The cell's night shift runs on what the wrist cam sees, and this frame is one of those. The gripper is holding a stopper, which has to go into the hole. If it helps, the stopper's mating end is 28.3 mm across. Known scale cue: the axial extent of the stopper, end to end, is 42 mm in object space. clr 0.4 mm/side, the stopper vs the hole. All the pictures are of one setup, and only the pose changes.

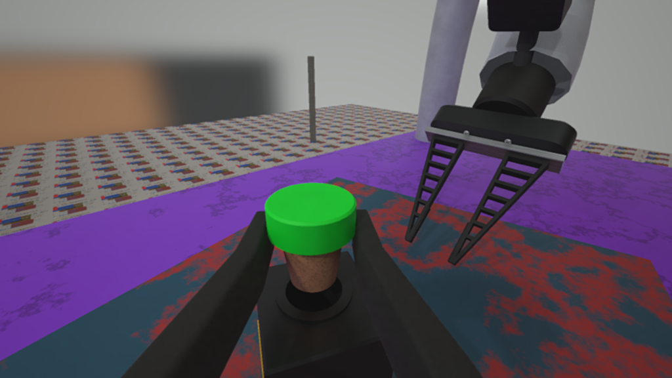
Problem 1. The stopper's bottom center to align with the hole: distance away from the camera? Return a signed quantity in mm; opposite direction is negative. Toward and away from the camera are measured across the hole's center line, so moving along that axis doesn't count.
0.0
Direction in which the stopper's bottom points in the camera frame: [-0.01, 0.91, 0.42]

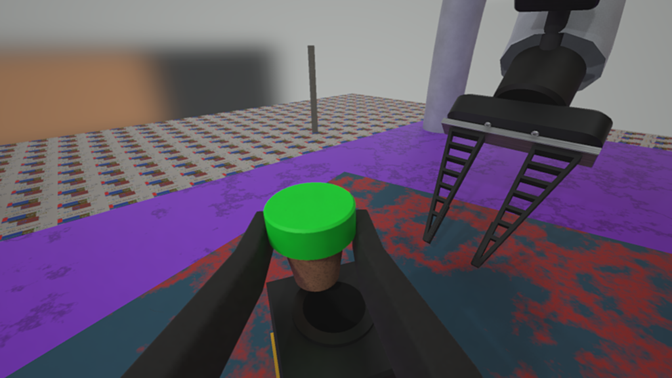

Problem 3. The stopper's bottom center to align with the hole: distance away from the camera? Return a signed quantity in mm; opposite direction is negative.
-16.0
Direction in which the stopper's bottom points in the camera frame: [0.04, 0.87, 0.49]

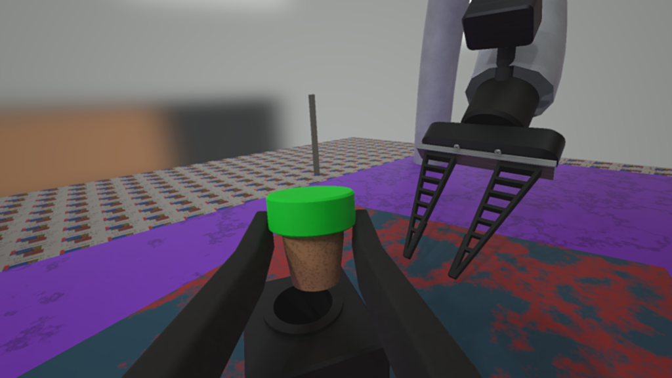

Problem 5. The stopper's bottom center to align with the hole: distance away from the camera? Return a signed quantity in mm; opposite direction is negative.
1.8
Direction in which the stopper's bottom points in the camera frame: [0.05, 0.99, 0.15]

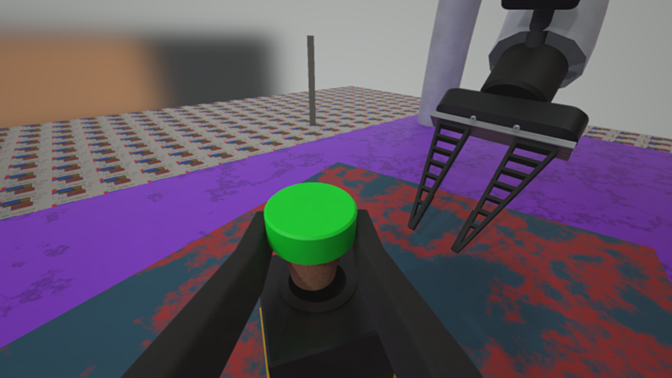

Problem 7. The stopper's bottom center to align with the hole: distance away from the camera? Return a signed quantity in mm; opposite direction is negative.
-3.7
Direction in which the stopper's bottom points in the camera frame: [-0.02, 0.83, 0.56]

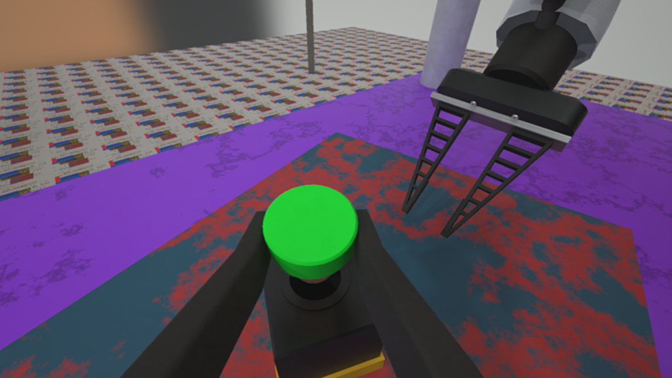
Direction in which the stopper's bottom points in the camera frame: [-0.02, 0.63, 0.78]

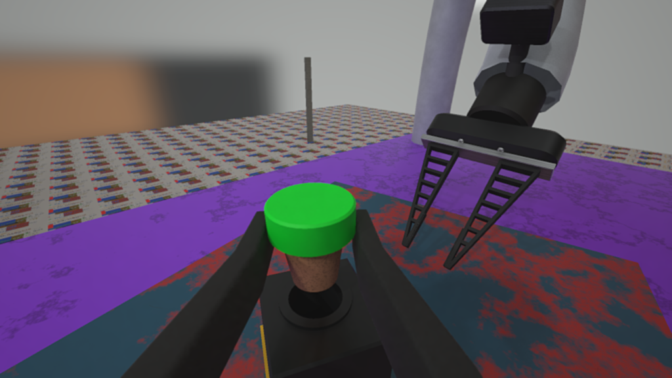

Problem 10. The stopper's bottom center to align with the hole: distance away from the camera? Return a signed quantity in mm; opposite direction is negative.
2.9
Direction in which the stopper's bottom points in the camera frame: [0.02, 0.90, 0.44]

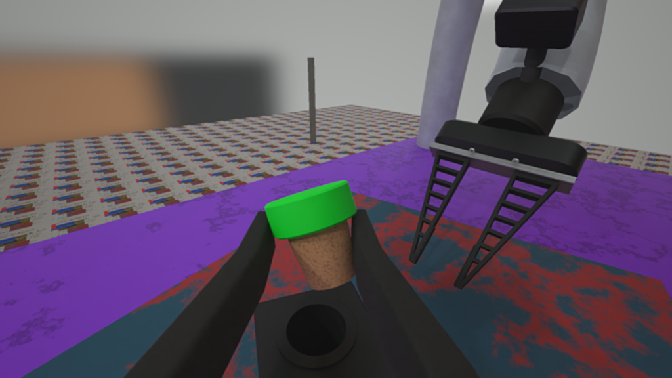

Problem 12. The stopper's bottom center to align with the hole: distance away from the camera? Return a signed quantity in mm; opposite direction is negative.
-6.2
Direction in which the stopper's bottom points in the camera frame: [0.29, 0.95, 0.08]

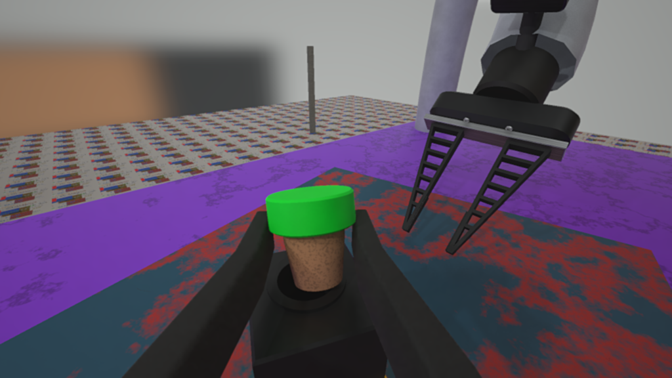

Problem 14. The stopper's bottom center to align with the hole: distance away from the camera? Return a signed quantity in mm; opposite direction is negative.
5.7
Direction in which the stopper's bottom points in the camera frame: [0.09, 0.99, 0.14]
